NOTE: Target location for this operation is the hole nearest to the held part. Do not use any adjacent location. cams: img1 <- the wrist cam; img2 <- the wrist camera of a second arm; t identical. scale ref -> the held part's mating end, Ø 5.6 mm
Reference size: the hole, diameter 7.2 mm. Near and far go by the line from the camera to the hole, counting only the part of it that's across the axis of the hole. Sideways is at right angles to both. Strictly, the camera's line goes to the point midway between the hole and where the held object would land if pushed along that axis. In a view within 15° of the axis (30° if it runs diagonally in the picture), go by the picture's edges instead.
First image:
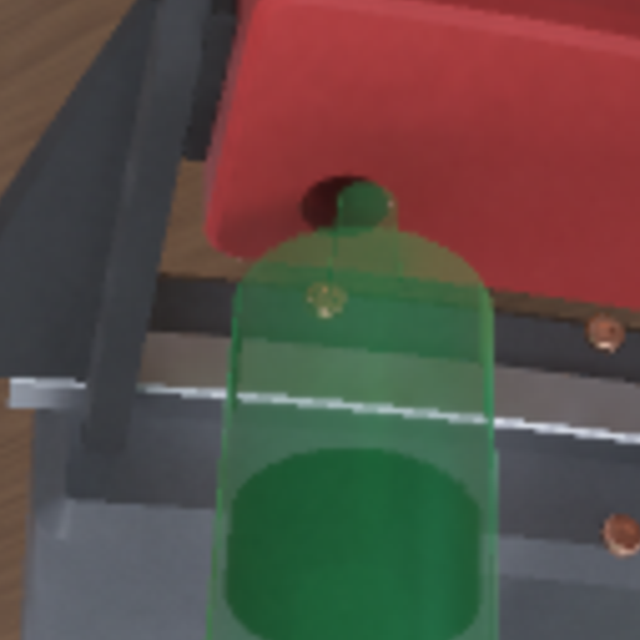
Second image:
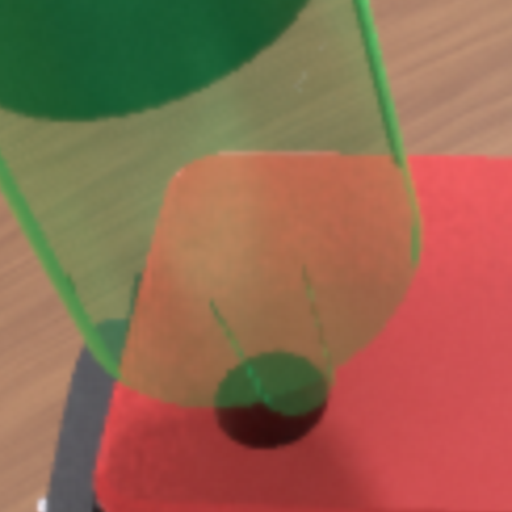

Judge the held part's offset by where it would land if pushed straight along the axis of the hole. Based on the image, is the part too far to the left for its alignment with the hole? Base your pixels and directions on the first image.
No
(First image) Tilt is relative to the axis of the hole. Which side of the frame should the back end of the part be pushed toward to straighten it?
Right
